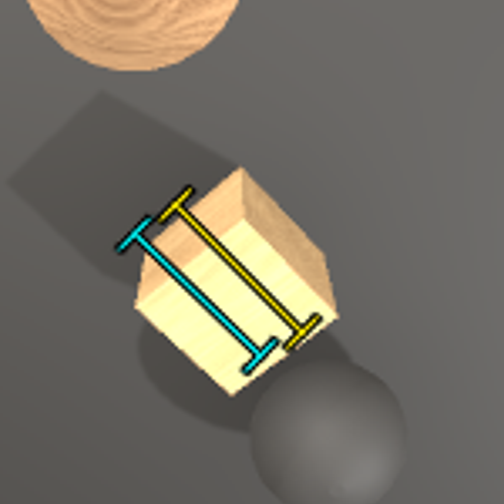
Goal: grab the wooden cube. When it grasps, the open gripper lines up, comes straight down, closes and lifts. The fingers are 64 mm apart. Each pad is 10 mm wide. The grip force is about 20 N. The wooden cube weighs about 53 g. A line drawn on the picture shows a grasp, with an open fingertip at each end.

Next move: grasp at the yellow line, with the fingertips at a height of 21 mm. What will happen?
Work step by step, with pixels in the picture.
Open fingertips: (175, 204) and (302, 332)
Way in: clear.
The fingers overlap it by 24 mm from their tips.
Width at the pads: 44 mm
Once gripped, the pads press on it head-on.
Weight: about 53 g
Center of mass: (236, 278), 3 mm horizontally from the middle of where it's gripped
The pads can hold that.
Answer: It's held firmly, and lifts cleanly.
